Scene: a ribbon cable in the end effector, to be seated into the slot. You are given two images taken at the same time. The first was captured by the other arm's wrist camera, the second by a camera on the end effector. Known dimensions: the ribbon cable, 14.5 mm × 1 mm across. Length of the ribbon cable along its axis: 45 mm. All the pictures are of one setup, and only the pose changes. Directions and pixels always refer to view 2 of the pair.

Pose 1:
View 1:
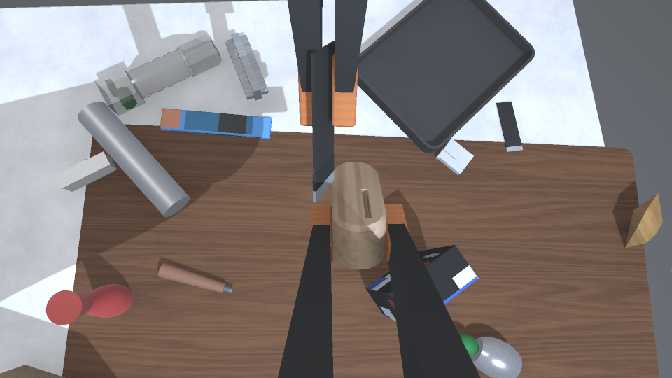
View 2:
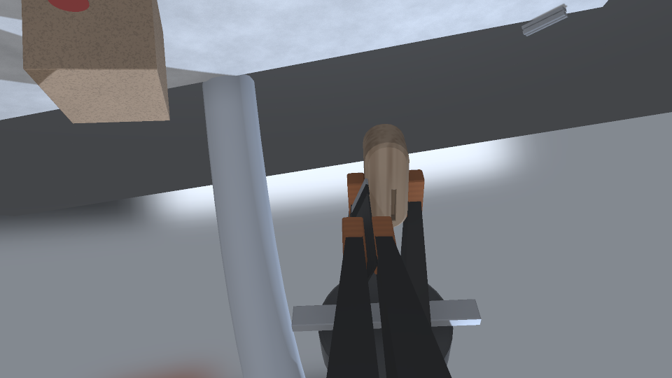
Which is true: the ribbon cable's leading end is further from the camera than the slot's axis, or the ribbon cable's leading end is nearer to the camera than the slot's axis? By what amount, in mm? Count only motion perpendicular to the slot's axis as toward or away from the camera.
nearer, 8.0 mm
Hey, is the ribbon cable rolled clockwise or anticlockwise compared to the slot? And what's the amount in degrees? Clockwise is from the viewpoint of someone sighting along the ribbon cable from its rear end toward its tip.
clockwise, 24 degrees
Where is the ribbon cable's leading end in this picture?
[359, 193]
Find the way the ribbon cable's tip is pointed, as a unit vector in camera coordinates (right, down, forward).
[-0.01, -0.57, 0.82]

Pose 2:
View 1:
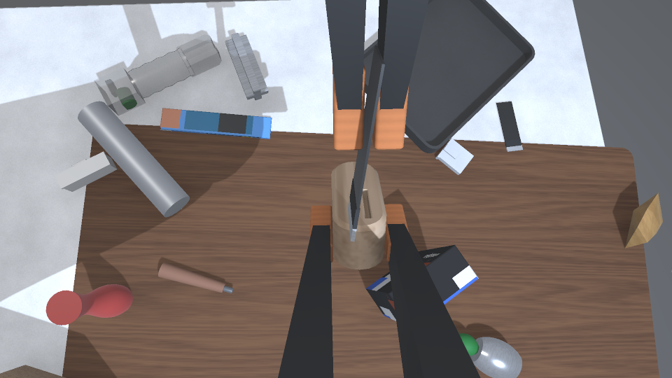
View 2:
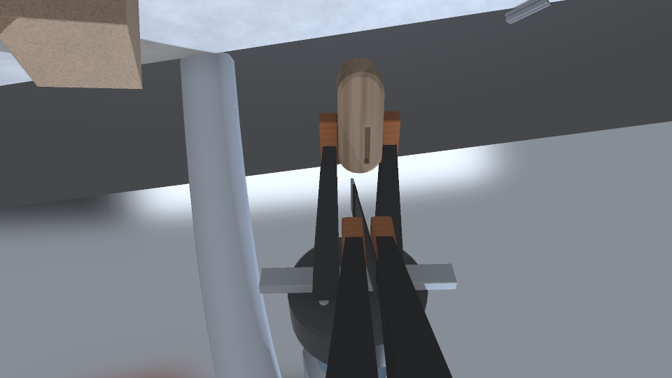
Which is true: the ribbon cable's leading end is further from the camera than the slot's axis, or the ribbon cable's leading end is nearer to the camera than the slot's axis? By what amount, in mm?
further, 17.1 mm
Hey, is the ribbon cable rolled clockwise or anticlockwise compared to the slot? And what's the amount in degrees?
0 degrees
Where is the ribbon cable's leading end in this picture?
[352, 194]
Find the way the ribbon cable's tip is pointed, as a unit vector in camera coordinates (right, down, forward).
[-0.13, -0.56, 0.82]

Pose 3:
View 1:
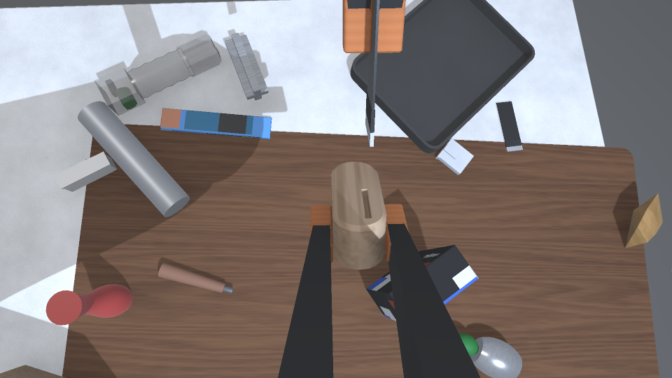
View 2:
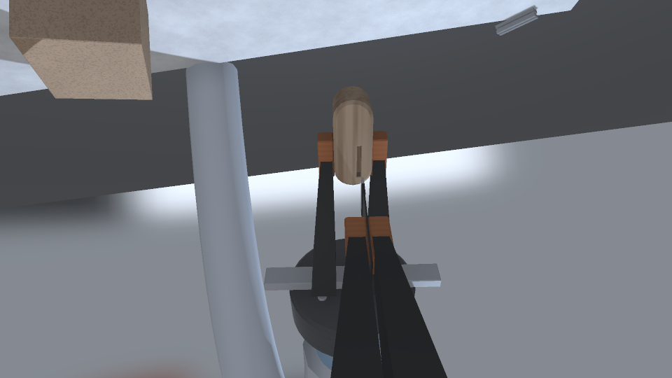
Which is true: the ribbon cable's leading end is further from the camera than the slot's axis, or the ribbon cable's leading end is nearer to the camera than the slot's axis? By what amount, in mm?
0.0 mm
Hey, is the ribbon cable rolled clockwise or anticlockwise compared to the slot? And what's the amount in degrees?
0 degrees
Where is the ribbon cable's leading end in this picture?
[362, 193]
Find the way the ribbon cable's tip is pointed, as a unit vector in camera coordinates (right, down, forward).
[-0.01, -0.57, 0.82]

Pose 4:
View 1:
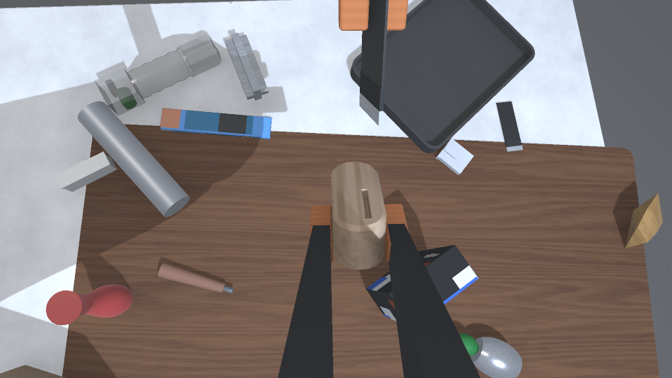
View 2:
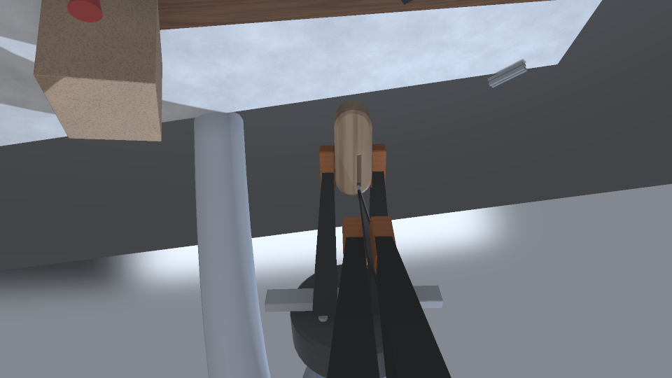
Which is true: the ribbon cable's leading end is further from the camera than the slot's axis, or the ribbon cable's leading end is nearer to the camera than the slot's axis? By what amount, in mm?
0.0 mm
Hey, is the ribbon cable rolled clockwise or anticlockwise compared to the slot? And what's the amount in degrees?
anticlockwise, 16 degrees
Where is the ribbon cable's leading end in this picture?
[363, 201]
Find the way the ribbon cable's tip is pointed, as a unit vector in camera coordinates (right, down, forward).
[-0.01, -0.45, 0.90]

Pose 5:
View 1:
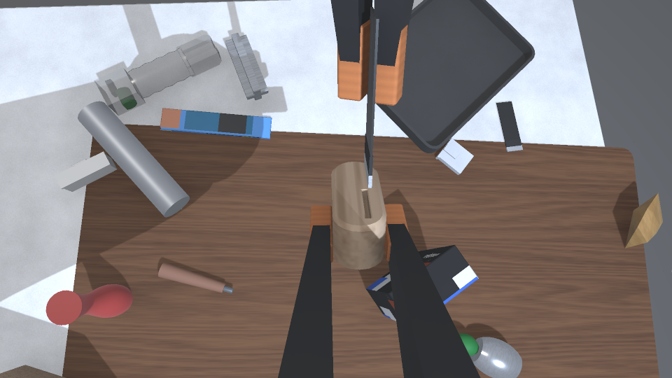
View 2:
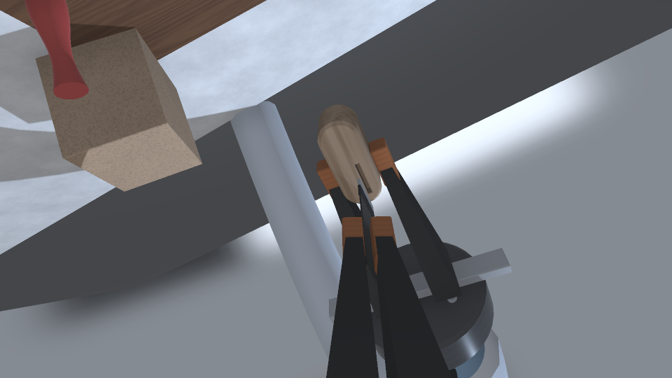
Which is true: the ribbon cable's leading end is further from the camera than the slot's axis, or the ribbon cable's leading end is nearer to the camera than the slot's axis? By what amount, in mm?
nearer, 0.1 mm
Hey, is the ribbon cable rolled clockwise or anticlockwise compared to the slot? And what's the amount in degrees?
0 degrees
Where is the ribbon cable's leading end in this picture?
[365, 193]
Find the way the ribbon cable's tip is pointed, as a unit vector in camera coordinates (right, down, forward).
[-0.01, -0.57, 0.82]

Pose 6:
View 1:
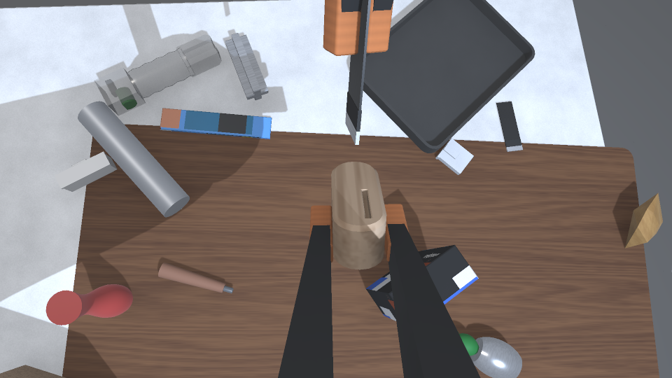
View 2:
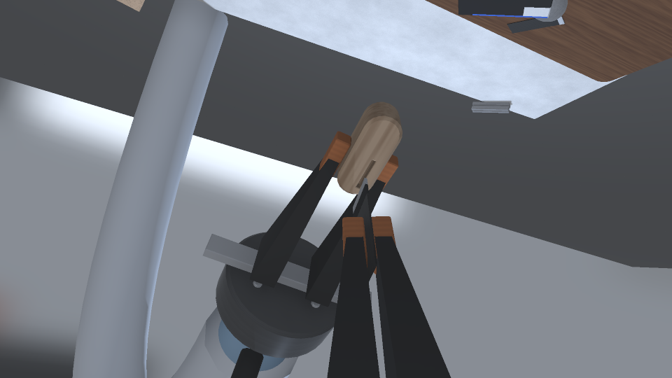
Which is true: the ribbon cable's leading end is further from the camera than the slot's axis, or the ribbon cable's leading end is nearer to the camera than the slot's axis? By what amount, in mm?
nearer, 5.2 mm
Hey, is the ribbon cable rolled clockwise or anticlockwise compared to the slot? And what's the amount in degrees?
anticlockwise, 9 degrees
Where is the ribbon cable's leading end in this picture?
[359, 193]
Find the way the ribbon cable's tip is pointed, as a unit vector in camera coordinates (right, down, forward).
[-0.01, -0.57, 0.82]
